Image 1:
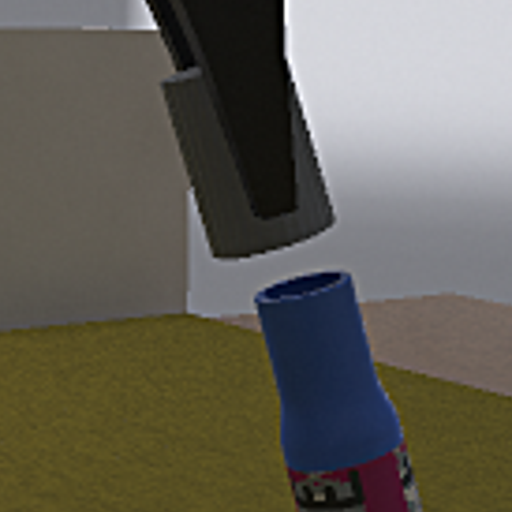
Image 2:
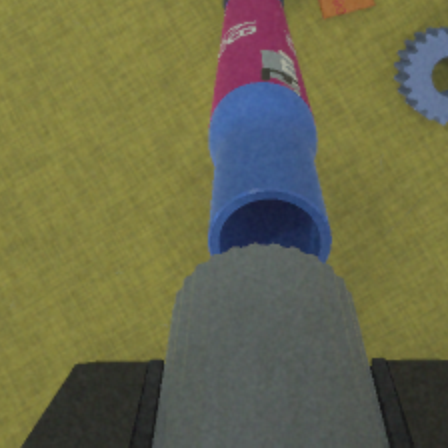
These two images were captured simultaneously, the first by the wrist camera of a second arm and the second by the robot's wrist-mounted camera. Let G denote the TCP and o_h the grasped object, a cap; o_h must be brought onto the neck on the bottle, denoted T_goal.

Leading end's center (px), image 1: x=273, y=238
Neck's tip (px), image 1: x=302, y=285
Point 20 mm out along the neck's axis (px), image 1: x=273, y=171
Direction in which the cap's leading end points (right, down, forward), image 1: [0.29, 0.96, 0.04]
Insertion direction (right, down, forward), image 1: [0.25, 0.97, 0.04]
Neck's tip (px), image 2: x=269, y=243
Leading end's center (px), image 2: x=263, y=317
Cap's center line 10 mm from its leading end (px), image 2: x=268, y=413
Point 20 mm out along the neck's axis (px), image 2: x=280, y=403
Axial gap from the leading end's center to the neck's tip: 0.88 cm
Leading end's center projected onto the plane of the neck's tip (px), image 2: x=261, y=259
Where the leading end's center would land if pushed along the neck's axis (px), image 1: x=286, y=288
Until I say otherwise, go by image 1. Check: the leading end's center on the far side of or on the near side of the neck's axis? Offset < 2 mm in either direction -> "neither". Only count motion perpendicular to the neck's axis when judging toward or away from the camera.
neither
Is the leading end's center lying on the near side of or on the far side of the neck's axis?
Far side
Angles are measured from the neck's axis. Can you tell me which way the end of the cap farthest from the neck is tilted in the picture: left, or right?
Left
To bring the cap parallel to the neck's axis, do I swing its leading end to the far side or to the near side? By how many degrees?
0.6° to the near side
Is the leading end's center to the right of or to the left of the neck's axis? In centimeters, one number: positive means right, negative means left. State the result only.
-0.26
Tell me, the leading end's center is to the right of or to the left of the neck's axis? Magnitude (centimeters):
0.26 cm left
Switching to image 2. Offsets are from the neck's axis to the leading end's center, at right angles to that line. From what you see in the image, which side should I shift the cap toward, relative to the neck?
The right
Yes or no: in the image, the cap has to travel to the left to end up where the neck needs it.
No
